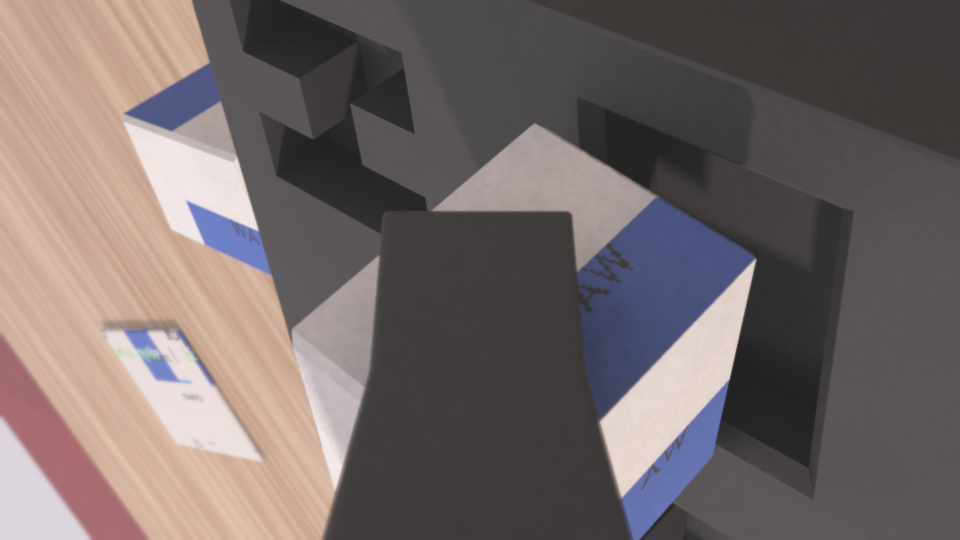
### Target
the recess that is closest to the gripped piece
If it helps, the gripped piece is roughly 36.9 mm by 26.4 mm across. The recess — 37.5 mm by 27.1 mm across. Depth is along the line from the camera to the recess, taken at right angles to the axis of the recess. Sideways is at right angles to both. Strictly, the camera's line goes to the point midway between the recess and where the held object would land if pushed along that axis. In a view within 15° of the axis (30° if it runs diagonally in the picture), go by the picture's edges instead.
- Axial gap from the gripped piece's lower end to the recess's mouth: 3 mm
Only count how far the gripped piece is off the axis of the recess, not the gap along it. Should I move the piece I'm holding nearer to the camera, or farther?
I should move it nearer.
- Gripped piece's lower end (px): [634, 295]
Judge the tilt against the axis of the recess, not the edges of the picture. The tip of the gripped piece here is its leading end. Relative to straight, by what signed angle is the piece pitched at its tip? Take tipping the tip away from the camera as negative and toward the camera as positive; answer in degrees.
+5°
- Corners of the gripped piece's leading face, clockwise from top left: [547, 129], [752, 253], [711, 442], [547, 327]
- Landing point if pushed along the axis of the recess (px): [650, 281]
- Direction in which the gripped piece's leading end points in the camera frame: [0.67, -0.60, 0.43]
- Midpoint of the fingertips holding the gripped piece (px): [477, 401]
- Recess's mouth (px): [699, 306]
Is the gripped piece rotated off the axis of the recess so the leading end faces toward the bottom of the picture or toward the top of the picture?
Up
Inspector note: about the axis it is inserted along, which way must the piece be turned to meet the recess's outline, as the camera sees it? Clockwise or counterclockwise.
counterclockwise
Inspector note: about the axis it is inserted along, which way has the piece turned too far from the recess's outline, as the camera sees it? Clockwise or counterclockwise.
clockwise
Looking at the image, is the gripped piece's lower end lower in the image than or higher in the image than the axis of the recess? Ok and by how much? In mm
6 mm higher
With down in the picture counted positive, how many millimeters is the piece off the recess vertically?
-6 mm
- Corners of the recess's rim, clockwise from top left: [592, 118], [831, 219], [798, 479], [603, 369]
